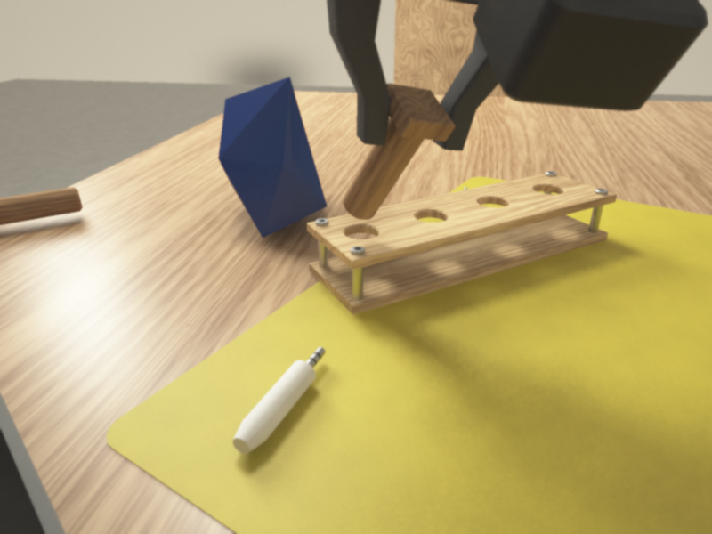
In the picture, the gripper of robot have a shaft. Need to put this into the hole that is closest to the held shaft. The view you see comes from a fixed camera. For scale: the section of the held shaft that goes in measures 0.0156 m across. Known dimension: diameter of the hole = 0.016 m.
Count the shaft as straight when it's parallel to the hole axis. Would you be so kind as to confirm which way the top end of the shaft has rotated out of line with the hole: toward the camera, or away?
Toward
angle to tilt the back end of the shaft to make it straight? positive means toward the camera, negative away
-21°
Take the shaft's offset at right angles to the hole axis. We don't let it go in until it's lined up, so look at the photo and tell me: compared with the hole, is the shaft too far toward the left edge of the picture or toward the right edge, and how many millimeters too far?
Toward the left edge, 2.1 mm
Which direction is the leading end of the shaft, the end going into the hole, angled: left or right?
left
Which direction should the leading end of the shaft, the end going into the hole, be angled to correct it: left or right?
right
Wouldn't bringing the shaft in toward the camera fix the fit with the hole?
No
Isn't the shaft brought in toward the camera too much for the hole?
Yes
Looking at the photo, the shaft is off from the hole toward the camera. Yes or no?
Yes
